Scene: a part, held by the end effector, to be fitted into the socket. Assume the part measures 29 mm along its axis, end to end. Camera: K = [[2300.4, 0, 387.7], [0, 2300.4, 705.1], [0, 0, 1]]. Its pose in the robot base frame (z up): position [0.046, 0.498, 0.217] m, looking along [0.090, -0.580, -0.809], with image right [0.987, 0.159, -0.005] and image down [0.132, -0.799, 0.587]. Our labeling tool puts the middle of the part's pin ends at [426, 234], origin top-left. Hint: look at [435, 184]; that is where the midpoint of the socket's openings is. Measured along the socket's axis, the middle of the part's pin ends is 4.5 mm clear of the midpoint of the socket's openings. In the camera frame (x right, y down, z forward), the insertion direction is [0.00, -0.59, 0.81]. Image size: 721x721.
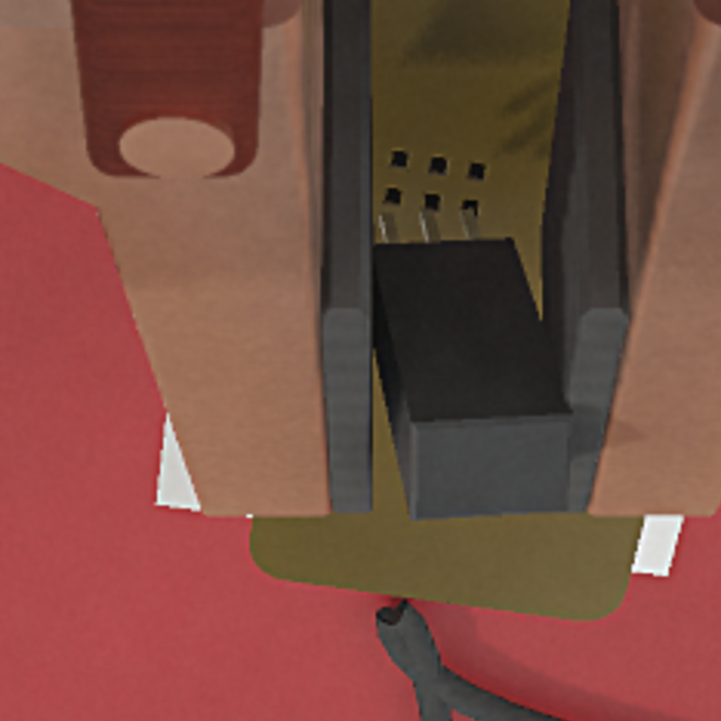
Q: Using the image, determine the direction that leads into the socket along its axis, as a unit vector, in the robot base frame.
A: [0.00, 0.00, -1.00]
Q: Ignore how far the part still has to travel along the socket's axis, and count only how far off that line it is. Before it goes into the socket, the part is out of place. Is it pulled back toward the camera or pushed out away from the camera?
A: Pushed out
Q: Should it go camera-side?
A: Yes.
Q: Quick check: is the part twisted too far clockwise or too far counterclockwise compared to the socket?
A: counterclockwise
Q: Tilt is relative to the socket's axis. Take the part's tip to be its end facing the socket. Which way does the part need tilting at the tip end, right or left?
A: Right
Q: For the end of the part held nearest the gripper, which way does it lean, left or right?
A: right
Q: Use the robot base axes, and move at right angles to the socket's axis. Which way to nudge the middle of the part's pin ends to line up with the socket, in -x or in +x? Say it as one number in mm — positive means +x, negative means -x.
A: 0.4
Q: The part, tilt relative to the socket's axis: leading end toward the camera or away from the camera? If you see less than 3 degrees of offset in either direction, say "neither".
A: neither
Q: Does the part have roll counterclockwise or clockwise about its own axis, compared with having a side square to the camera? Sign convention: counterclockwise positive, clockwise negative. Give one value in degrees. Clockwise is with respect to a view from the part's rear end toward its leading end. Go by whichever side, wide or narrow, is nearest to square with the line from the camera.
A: -15
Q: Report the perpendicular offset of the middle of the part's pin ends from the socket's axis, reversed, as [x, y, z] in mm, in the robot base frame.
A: [0.4, 1.6, 0.0]
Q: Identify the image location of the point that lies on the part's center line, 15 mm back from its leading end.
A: [457, 348]
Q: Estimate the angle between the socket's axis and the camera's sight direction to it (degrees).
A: 23 degrees
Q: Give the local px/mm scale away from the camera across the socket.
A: 14.6
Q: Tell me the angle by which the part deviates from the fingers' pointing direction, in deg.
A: 55 degrees
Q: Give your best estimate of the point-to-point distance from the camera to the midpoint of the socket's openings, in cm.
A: 15.2 cm
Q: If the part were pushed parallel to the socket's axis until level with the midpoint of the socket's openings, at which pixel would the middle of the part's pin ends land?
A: [425, 205]
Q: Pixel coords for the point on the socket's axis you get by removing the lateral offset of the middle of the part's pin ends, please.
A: [436, 213]
